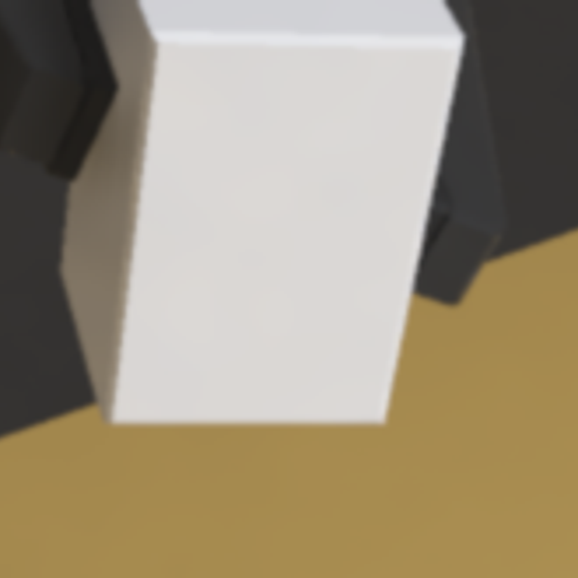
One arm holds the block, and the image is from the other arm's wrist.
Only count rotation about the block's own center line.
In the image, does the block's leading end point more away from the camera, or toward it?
toward
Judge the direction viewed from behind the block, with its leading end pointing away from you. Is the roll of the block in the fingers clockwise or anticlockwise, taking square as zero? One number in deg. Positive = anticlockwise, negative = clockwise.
-19
